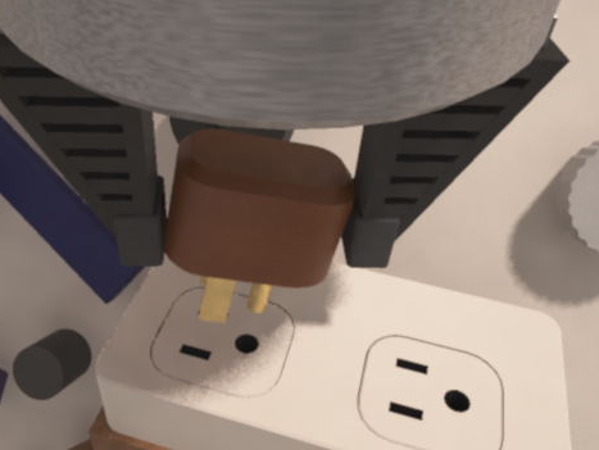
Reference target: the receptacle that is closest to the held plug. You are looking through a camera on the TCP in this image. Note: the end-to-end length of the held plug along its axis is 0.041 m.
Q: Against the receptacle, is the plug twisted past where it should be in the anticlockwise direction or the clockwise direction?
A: anticlockwise
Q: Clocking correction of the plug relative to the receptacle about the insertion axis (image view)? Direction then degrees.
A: CW 18 deg
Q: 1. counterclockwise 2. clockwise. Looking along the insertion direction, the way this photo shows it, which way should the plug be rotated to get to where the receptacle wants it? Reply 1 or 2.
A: 2
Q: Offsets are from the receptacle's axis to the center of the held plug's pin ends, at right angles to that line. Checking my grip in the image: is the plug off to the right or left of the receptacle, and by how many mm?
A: Right, 2 mm
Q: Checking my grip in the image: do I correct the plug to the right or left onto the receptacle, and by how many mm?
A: Left, 2 mm
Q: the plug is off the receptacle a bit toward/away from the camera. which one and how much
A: away, 4 mm
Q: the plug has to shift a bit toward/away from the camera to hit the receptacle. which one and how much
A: toward, 4 mm
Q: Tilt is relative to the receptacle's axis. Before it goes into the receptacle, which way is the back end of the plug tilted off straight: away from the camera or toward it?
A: The back end is tilted 7° away from the camera.
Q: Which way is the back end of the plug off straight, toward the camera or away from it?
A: Away from the camera, by 7°.
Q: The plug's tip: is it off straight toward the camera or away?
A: Toward, by 7°.
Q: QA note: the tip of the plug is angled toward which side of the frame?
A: Left
